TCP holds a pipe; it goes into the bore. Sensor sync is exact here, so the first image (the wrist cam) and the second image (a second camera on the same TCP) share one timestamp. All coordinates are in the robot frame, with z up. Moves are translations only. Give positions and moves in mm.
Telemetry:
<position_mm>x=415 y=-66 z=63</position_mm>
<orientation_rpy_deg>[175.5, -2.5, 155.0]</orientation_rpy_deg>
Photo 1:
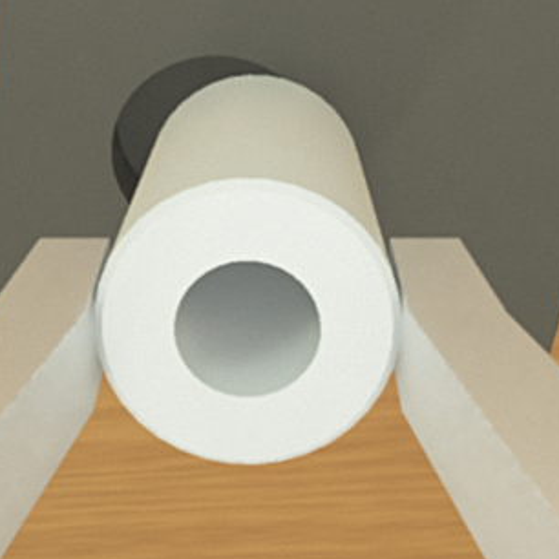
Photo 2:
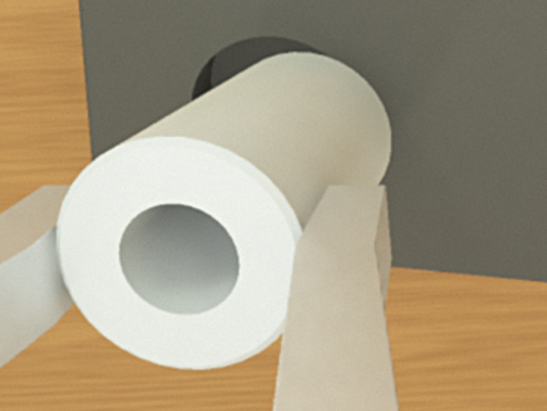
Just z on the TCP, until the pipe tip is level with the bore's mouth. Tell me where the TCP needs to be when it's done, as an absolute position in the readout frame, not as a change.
x=415 y=-66 z=58
